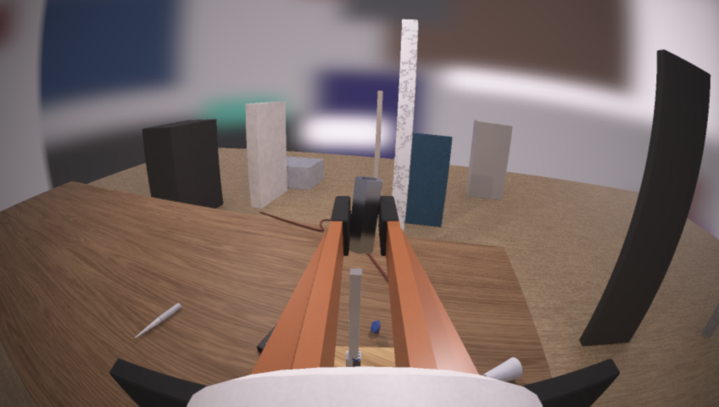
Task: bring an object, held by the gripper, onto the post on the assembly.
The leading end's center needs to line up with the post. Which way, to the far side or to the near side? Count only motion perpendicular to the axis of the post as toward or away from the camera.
Near side

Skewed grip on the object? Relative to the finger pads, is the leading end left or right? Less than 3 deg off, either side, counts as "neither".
Left

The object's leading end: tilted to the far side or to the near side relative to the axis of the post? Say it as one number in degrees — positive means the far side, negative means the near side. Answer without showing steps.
-7

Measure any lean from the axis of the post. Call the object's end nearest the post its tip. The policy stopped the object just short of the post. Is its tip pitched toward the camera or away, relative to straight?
Its tip is pitched toward the camera.

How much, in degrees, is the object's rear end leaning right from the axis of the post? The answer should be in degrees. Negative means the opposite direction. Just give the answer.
4
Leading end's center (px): (360, 248)
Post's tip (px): (356, 271)
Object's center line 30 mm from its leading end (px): (367, 193)
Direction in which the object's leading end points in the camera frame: [-0.11, 0.97, 0.21]
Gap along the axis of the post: 12 mm
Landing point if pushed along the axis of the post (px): (360, 268)
